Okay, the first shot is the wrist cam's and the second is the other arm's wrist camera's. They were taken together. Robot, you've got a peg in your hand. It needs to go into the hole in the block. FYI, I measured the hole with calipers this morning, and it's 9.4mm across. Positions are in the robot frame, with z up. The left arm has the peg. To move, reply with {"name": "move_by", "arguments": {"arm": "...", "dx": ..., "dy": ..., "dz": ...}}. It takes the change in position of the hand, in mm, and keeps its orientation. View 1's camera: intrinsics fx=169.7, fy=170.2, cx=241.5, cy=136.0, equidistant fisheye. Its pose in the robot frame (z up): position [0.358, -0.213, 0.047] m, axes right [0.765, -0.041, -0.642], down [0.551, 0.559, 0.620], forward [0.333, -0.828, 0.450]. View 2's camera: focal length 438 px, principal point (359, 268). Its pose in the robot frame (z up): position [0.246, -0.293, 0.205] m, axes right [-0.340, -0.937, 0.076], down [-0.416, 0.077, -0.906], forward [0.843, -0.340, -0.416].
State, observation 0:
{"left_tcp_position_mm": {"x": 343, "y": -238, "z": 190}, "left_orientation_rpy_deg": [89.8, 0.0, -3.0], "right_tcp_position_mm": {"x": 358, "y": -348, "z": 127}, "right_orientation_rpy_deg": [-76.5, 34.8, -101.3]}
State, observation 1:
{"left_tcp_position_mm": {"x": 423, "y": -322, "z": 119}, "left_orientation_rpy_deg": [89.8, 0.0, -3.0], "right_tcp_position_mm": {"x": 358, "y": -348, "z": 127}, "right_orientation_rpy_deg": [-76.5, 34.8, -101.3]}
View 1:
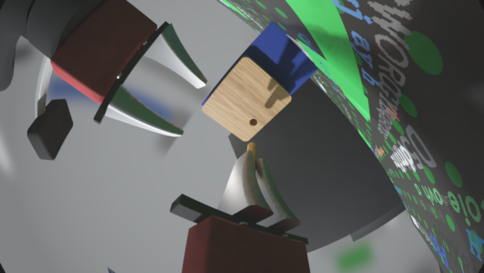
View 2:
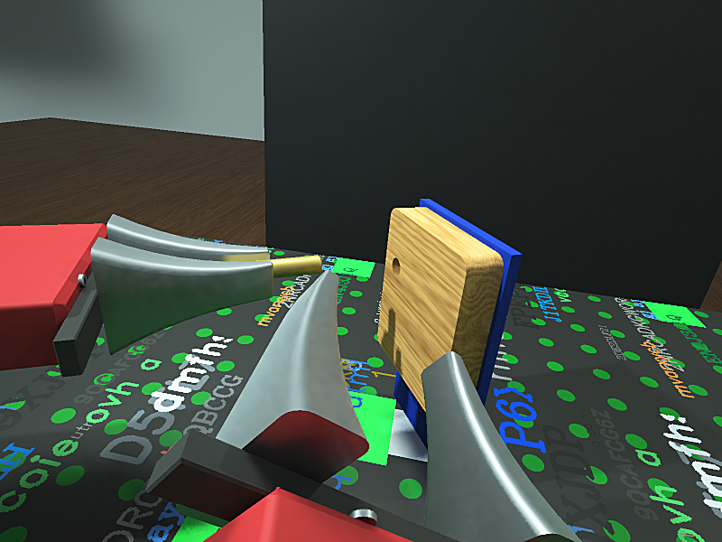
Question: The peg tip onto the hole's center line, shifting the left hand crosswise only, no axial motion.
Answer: {"name": "move_by", "arguments": {"arm": "left", "dx": -1, "dy": 0, "dz": -4}}
